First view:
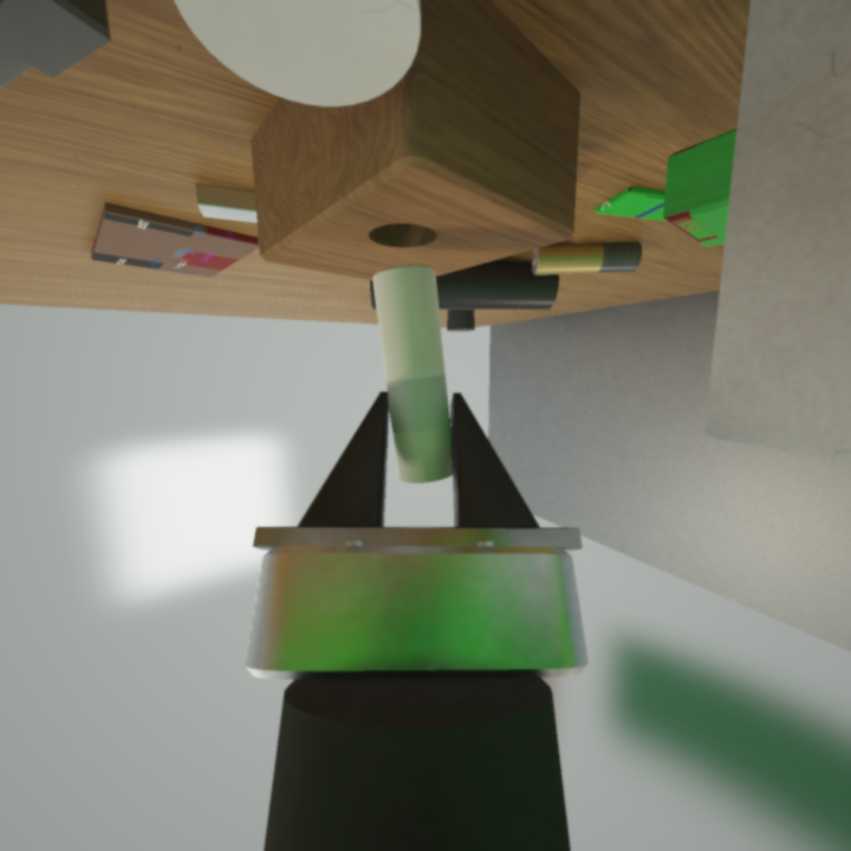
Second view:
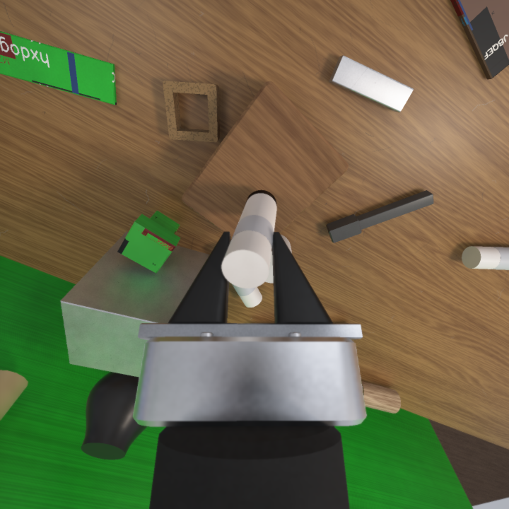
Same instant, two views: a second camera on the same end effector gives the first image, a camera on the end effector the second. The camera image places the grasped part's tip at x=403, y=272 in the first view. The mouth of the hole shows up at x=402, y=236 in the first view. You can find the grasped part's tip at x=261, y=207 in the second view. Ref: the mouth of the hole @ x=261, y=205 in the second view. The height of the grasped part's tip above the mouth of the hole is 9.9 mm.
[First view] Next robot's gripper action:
Swing the grasped part's tail end 6 degrees left, pivoting on its leading end. Move the grasped part 2.2 mm toward the camera. Then slide it straight in.
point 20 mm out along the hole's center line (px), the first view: x=404, y=304
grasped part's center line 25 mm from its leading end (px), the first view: x=412, y=352
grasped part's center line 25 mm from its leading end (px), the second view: x=256, y=225
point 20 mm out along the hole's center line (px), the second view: x=261, y=217
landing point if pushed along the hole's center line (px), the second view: x=261, y=201
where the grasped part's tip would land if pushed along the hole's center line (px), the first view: x=403, y=239
